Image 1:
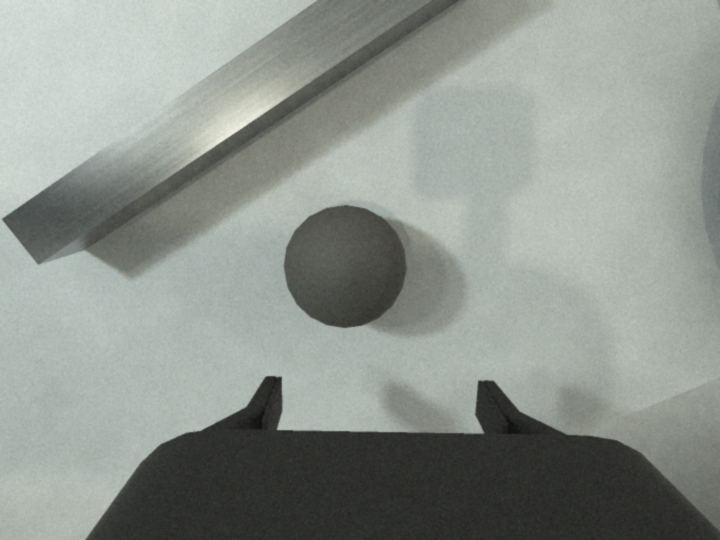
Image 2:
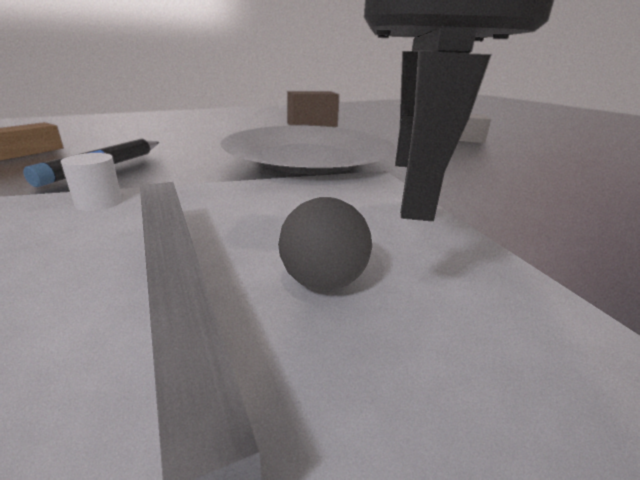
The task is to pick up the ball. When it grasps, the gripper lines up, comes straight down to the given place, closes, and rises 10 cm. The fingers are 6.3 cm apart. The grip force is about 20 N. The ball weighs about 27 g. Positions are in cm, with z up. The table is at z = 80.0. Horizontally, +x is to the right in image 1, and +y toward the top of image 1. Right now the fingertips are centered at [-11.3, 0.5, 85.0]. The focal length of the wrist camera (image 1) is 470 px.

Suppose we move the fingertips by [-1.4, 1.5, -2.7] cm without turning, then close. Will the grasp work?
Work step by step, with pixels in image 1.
Open fingertips: [254, 323] and [423, 327]
Their height above the table: 2.3 cm
Way in: clear.
The fingers overlap it by 1.4 cm from their tips.
They meet a corner or a slope.
That's too steep for friction to hold.
Answer: No.

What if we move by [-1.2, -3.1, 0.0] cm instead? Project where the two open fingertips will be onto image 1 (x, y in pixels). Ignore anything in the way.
[250, 479] and [436, 481]

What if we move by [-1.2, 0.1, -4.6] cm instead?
[270, 339] and [420, 342]

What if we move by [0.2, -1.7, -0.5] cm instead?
[292, 431] and [476, 435]

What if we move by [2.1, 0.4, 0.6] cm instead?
[347, 389] and [549, 392]
